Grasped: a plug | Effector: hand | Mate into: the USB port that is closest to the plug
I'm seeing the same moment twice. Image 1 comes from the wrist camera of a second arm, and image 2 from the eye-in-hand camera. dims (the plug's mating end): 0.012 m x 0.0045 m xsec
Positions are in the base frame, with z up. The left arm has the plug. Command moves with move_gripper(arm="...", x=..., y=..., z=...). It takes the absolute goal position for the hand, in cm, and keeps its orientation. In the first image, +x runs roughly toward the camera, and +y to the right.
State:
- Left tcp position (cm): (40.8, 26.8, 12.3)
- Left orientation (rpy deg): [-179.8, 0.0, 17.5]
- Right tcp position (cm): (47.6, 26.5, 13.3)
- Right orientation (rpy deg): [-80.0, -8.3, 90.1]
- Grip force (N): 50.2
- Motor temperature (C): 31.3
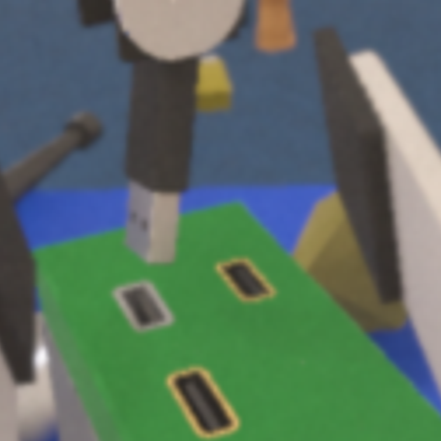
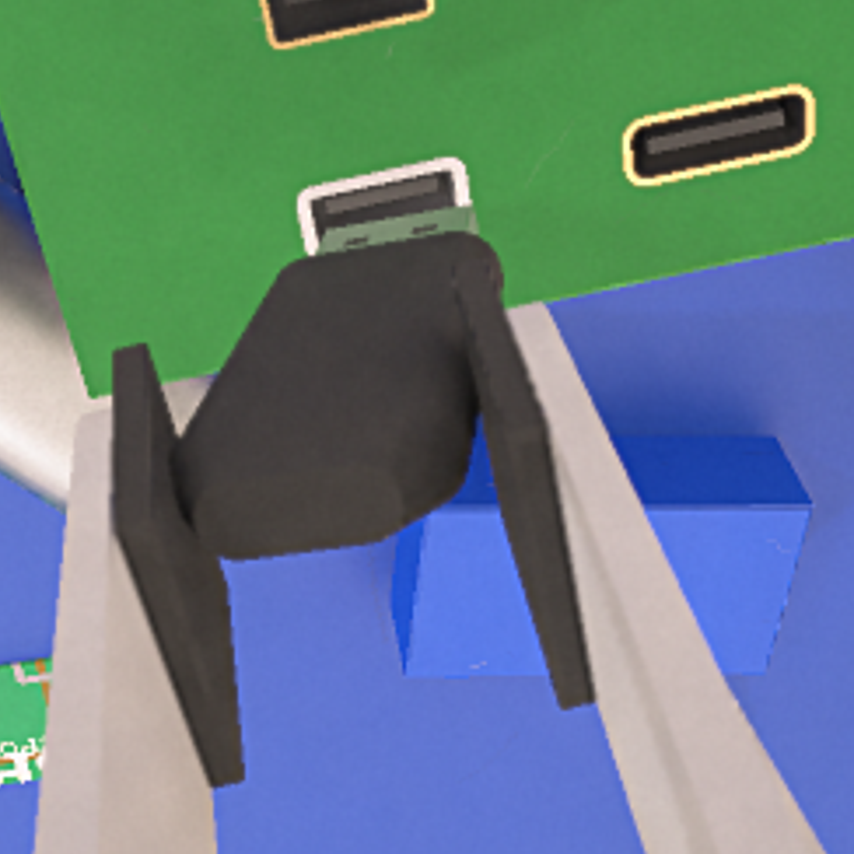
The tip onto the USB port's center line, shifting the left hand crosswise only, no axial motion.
move_gripper(arm="left", x=40.8, y=26.6, z=12.3)

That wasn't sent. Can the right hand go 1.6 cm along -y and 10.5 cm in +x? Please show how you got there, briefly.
Now at (47.6, 26.5, 13.3)
Move by (10.5, -1.6, 0.0)
x: 47.6 + 10.5 = 58.1
y: 26.5 - 1.6 = 24.9
z: 13.3 + 0.0 = 13.3
Answer: move_gripper(arm="right", x=58.1, y=24.9, z=13.3)
